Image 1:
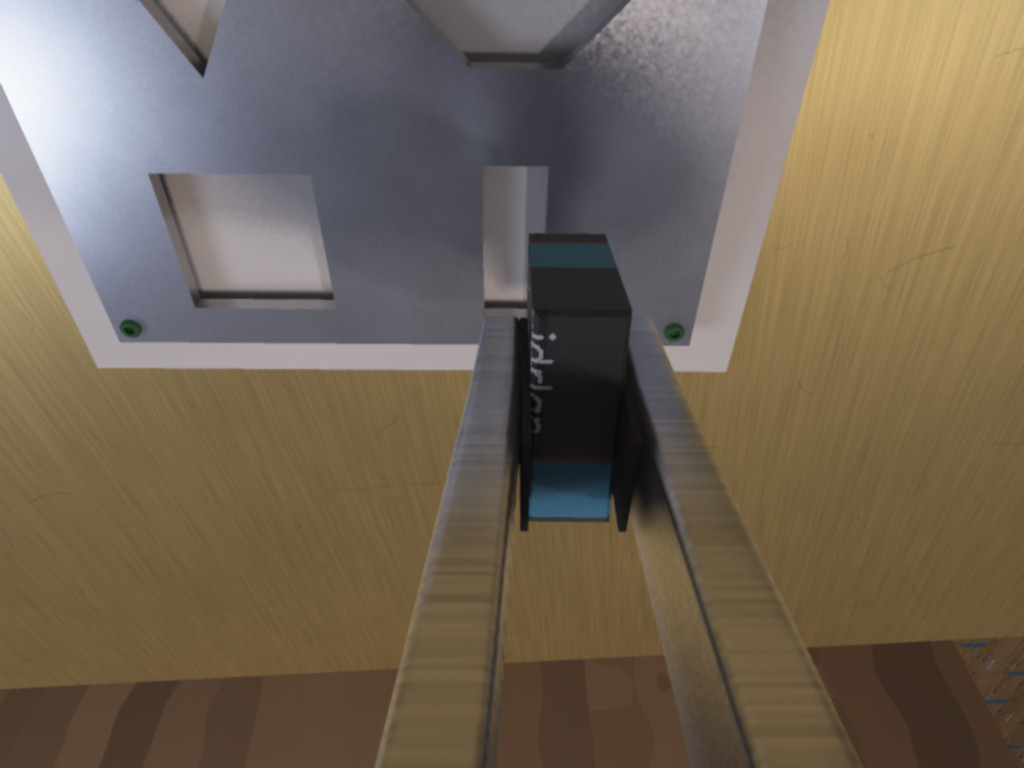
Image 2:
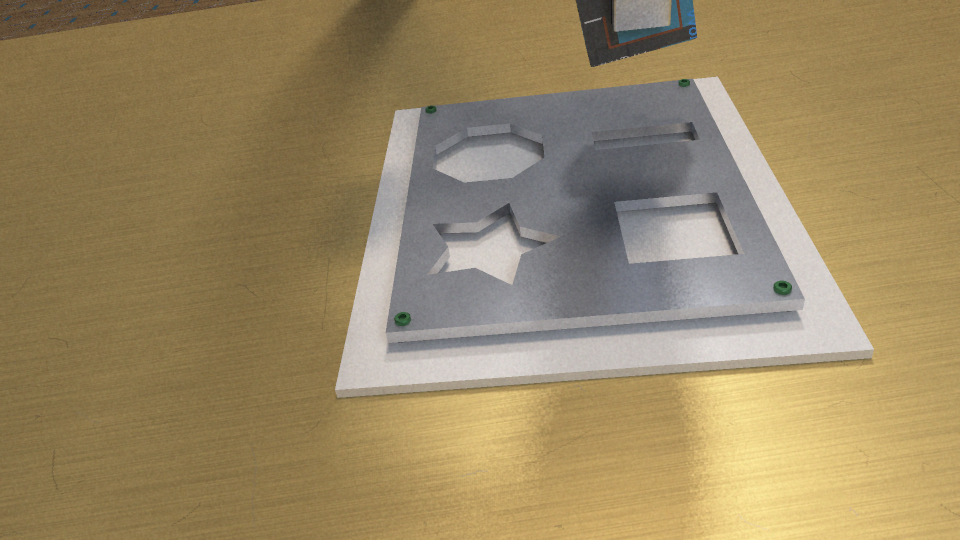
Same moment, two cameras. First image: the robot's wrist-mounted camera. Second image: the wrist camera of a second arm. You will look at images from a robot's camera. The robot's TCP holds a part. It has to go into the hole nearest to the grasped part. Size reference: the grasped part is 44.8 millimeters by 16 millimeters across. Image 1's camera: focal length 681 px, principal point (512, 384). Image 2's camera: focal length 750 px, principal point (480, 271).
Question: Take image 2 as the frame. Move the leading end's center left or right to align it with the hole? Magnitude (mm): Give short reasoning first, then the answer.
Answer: Leading end at (640, 46), hole at (644, 135)
Gap along the axis ≈ 37.2 mm
Pushed straight in, it lands at (639, 124)
Its miss has a component of 5.3 px left
Scale that way ≈ 2.26 px/mm
Offset = 5.3 / 2.26 = 2.3 mm
=> 2.3 mm right

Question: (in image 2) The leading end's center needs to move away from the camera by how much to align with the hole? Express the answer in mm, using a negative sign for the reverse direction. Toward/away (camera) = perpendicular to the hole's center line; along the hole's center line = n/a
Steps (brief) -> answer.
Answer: Image 2: leading end at (640, 46), hole at (644, 135)
Image 1: leading end at (561, 328), hole at (513, 248)
Let g be the gap along the axis, d the offset away from image 2's camera, and s the offset to the right in image 2
s ≈ -2.3 mm
In image 2 it looks 37.6 mm out along the axis: 0.88 g + 0.48 d = 37.6
In image 1 it looks 10.6 mm across the axis (right is positive): 0.98 d - 0.18 s = 10.6
Solving: g = 37.1 mm, d = 10.4 mm
=> -10.4

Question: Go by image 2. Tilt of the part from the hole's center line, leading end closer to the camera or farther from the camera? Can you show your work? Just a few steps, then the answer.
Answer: If it were straight, the part would be seen about 68° from end-on
It's seen about 66° from end-on
Its rear end leans 68 - 66 = 2° closer to the camera, so its leading end points farther from the camera
=> Farther

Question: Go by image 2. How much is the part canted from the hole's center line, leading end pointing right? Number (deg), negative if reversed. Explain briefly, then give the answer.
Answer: Leading end at (640, 46)
10 mm back along its center line: (636, 24)
If it were straight, that would be at (640, 23)
The difference has a component of 4.2 px left
At about 2.43 px/mm, that's 4.2 / 2.43 = 1.7 mm
Its rear end leans asin(1.7 / 10) = 10° that way, so its leading end points right
=> +10

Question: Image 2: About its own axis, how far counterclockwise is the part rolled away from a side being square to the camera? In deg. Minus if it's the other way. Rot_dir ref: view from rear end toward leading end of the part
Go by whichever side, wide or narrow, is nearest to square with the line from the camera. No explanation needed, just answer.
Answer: +5

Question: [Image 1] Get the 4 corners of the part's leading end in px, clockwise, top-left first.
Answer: (532, 235), (600, 236), (586, 409), (527, 408)

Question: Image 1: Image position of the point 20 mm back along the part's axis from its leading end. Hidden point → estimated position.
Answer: (567, 372)

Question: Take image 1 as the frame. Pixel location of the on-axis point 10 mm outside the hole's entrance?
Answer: (514, 267)

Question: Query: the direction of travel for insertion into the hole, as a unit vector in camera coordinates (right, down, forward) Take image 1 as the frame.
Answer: [0.00, -0.65, 0.76]

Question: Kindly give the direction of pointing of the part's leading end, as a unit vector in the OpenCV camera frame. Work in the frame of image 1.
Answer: [0.00, -0.51, 0.86]

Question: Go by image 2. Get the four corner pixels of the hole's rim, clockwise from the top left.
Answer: (591, 132), (692, 122), (700, 139), (595, 149)

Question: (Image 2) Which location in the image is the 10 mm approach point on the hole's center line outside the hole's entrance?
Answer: (644, 115)

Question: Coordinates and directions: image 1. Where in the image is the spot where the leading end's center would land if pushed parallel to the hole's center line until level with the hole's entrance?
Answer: (553, 246)
